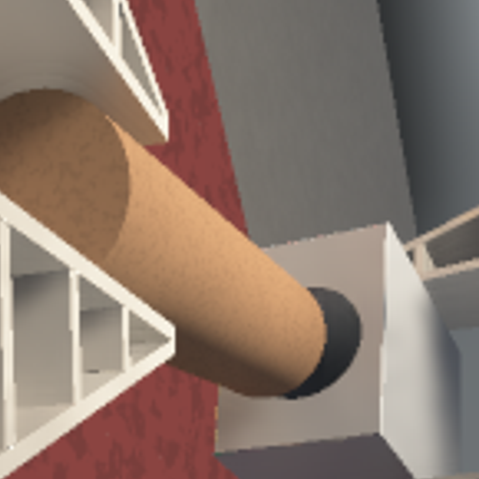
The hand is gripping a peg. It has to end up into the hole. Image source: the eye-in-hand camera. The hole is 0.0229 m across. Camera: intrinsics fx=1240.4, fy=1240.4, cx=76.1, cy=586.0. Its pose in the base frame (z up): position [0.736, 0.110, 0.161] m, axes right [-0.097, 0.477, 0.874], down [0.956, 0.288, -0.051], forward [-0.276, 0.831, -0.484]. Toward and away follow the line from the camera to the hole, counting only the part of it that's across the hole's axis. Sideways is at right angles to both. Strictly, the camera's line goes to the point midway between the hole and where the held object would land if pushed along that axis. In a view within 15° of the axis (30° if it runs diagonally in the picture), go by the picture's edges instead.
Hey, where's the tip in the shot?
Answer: (264, 337)
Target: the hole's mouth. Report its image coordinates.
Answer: (301, 342)
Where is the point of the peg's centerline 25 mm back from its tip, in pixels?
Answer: (227, 314)
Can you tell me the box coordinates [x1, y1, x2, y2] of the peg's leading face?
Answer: [205, 275, 324, 398]
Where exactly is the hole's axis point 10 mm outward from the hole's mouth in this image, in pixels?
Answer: (282, 318)
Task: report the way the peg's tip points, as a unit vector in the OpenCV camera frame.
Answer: [0.38, -0.04, 0.92]
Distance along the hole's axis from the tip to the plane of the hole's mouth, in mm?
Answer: 9 mm
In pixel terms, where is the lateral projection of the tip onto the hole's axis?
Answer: (285, 321)
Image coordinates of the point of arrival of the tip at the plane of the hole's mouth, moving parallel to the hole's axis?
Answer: (281, 357)
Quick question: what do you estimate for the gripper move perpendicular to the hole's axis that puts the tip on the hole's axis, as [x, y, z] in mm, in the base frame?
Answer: [-2.4, -0.1, 4.0]
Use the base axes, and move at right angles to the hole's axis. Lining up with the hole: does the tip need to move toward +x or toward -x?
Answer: -x
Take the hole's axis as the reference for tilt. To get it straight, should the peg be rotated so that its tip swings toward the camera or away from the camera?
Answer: Toward the camera
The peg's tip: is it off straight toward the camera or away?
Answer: Away, by 20.2°.
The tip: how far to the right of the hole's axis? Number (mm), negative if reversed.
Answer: -5
